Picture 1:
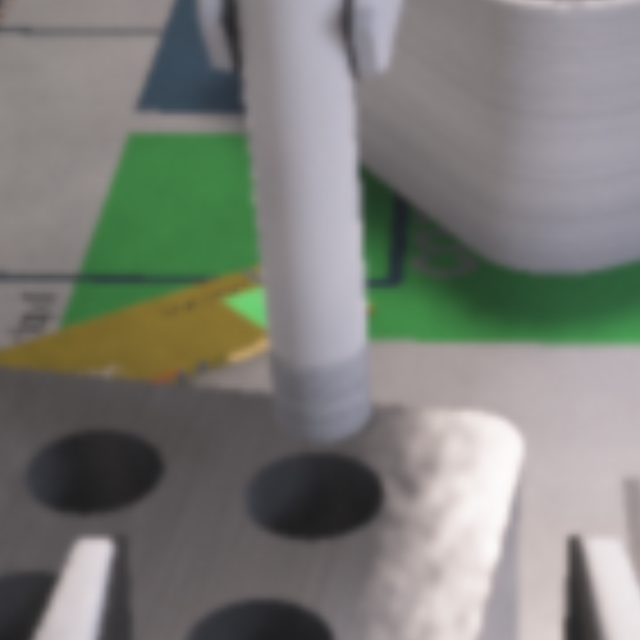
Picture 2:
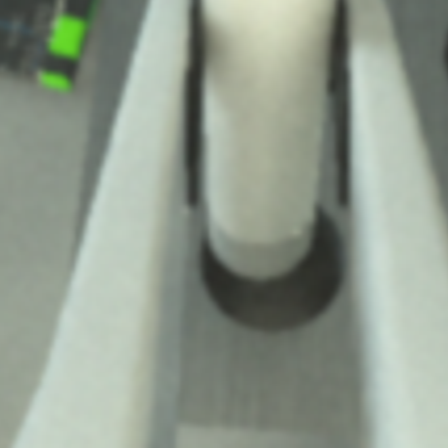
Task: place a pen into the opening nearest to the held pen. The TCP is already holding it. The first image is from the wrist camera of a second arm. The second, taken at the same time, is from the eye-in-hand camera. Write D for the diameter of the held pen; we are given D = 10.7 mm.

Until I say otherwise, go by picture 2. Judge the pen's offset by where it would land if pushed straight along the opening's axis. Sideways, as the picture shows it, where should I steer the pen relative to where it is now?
Further right
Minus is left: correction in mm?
1 mm
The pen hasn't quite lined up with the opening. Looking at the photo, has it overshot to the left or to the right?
It has overshot to the left.
